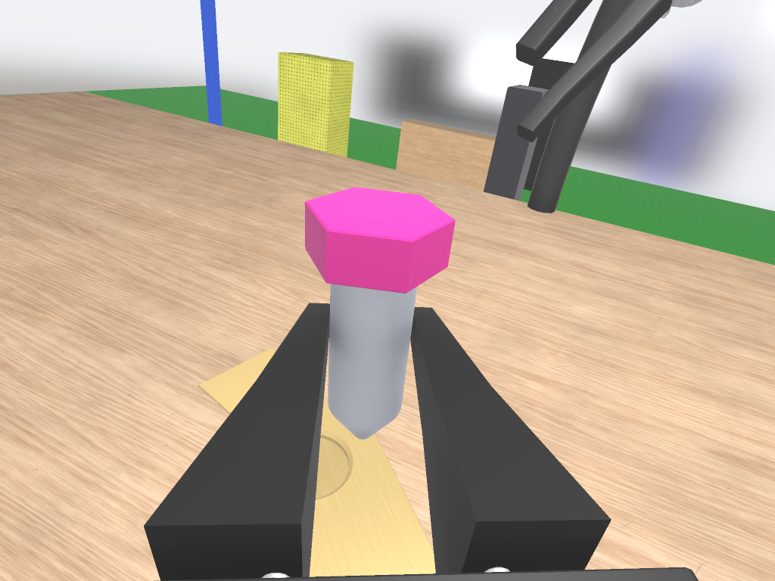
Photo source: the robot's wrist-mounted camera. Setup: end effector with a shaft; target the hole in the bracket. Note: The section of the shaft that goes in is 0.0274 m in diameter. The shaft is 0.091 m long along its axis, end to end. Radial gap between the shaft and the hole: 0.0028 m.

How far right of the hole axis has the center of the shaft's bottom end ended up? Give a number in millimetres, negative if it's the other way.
20
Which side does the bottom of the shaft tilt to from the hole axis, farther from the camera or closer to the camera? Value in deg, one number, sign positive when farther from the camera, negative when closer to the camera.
0
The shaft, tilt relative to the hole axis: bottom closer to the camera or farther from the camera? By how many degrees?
0 deg
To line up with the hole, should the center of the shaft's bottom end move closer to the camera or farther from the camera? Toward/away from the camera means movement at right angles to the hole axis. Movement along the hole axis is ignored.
Farther
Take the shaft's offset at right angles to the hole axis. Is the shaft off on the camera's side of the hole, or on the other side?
the camera's side
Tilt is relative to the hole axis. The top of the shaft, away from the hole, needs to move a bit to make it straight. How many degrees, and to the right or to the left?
2° to the right
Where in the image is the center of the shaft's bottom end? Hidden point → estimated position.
(362, 432)
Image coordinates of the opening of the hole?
(310, 461)
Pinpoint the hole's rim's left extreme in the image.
(270, 459)
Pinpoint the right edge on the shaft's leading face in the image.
(371, 432)
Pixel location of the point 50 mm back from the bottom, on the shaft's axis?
(370, 326)
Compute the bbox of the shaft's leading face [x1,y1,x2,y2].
[353, 425, 371, 439]
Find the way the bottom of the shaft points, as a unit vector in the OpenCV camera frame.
[-0.09, 0.87, 0.49]
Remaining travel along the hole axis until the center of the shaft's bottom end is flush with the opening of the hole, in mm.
24 mm
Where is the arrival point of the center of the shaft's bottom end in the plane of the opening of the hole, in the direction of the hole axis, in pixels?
(357, 473)
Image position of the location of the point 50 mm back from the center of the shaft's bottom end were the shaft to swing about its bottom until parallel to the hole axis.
(376, 327)
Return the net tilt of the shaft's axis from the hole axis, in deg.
2 deg
